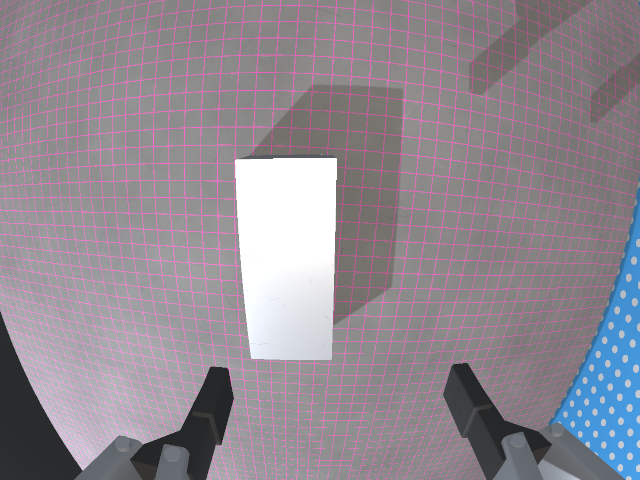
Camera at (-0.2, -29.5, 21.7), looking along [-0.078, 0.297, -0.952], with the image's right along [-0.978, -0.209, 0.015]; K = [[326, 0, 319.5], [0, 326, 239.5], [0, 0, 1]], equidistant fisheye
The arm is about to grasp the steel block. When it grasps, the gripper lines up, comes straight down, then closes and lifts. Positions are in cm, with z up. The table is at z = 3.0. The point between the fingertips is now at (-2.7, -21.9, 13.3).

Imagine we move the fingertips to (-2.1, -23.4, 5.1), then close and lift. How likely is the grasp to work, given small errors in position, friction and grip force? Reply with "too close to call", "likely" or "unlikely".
unlikely
